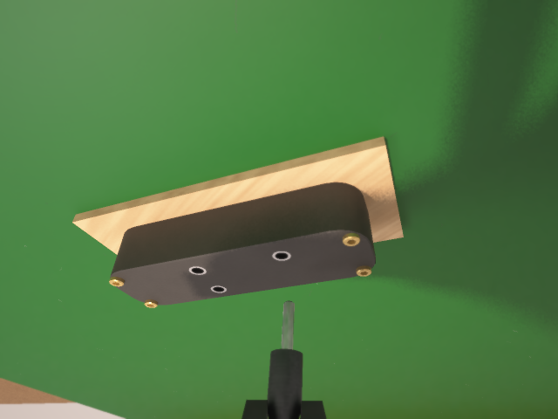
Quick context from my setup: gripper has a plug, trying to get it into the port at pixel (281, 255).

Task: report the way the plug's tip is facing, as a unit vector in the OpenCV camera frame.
[0.06, -0.79, 0.61]

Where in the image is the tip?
[289, 302]

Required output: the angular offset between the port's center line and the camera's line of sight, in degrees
60

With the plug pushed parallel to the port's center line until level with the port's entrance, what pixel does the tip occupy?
[289, 272]

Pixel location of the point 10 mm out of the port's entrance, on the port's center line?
[281, 281]

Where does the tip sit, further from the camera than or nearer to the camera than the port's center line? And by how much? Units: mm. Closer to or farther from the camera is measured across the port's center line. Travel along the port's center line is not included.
12.0 mm further

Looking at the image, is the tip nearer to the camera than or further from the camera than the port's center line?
Further

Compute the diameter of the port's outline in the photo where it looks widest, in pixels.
13

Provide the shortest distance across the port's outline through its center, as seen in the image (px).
7

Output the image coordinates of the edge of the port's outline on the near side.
[281, 252]

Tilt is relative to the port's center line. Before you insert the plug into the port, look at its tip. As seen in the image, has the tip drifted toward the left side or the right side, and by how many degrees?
The right side, 3 degrees

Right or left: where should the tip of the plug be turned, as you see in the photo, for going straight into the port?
left

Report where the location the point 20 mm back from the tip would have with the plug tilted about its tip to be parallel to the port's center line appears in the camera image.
[289, 360]

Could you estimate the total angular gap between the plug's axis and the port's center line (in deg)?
3
